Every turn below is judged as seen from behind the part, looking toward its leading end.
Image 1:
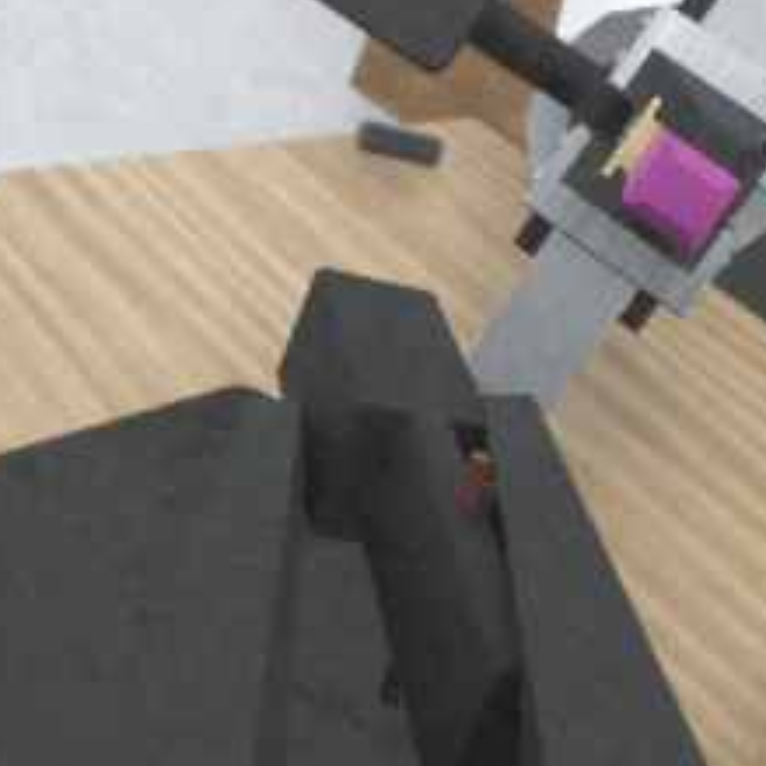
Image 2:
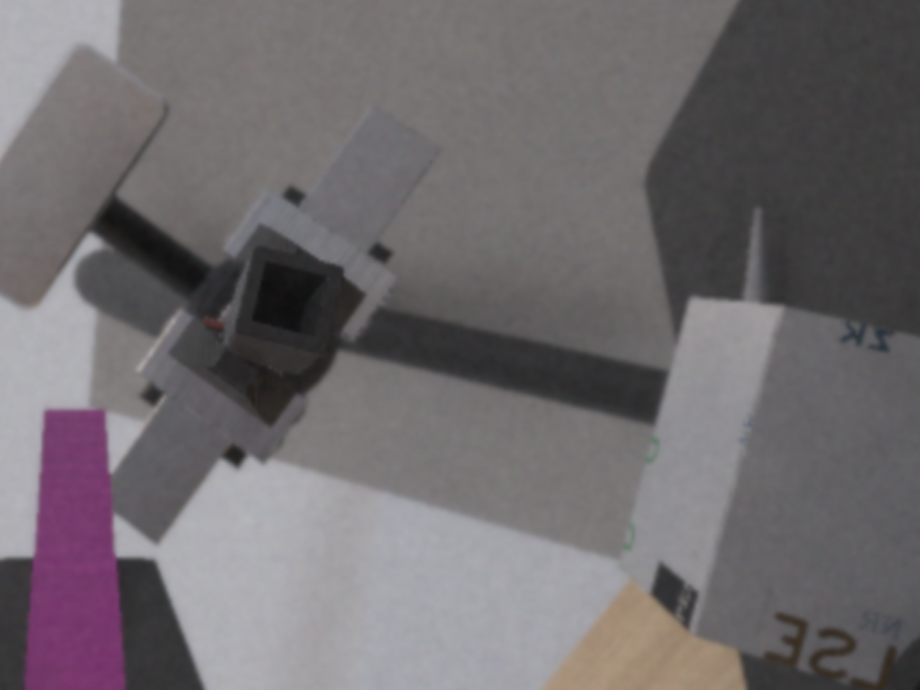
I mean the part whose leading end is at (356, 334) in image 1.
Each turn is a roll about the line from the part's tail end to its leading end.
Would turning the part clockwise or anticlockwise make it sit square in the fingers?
anticlockwise
